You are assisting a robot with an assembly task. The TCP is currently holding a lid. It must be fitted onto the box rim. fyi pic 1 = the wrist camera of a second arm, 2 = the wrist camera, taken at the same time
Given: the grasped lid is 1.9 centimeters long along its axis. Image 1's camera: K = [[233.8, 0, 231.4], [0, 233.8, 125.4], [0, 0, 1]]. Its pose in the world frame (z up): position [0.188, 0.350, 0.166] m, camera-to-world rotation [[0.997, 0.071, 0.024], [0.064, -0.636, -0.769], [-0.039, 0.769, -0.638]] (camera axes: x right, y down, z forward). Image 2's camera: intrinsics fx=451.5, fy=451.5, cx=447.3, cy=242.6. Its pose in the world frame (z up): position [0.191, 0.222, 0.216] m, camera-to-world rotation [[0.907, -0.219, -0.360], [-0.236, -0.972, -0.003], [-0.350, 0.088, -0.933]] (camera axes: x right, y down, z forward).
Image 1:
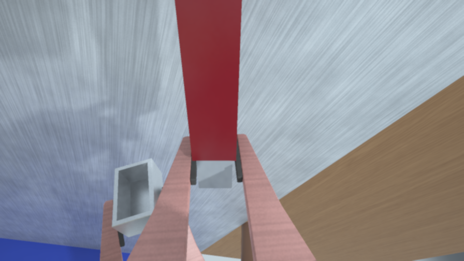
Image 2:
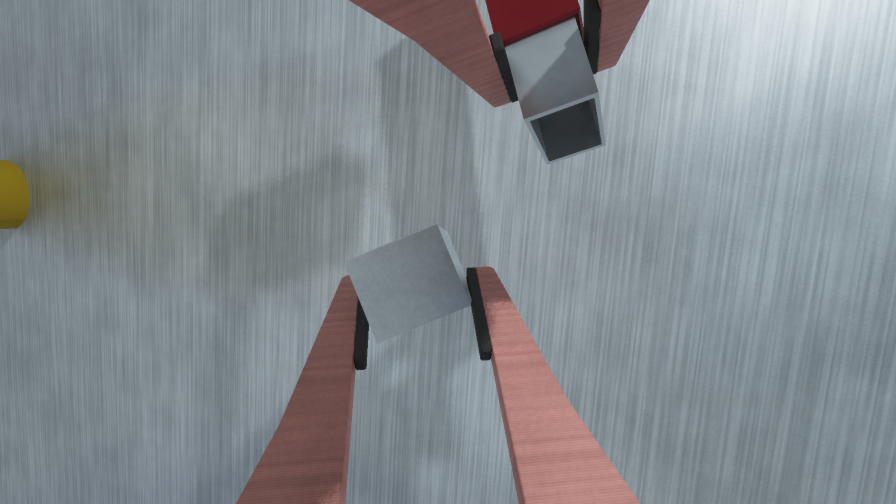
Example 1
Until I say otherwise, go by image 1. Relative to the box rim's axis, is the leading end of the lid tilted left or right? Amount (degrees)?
11 deg left
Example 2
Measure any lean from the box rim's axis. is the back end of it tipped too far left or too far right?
right
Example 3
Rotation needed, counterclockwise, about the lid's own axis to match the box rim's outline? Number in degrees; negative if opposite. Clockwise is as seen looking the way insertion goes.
15
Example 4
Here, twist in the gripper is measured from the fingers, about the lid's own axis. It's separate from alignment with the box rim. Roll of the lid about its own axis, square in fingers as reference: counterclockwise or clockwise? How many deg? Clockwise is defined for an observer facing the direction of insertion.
8 deg counterclockwise
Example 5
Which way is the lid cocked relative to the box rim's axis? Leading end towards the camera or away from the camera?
Towards
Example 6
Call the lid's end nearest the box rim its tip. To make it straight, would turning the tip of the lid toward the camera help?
No
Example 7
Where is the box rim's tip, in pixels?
(216, 166)
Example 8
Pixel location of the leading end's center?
(133, 189)
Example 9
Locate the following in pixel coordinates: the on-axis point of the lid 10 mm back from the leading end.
(140, 196)
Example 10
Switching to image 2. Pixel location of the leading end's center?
(402, 244)
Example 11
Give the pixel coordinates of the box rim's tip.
(568, 133)
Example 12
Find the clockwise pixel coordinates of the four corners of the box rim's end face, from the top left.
(523, 119), (598, 91), (605, 145), (546, 164)
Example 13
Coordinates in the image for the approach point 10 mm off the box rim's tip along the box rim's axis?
(579, 171)
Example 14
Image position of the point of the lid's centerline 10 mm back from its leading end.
(417, 280)
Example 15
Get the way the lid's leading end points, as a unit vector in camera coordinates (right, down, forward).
[-0.39, -0.92, 0.04]
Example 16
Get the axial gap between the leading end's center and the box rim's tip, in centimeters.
1.52
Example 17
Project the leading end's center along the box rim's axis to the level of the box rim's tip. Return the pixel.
(393, 189)
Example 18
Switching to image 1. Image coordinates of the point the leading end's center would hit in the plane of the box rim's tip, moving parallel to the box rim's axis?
(126, 169)
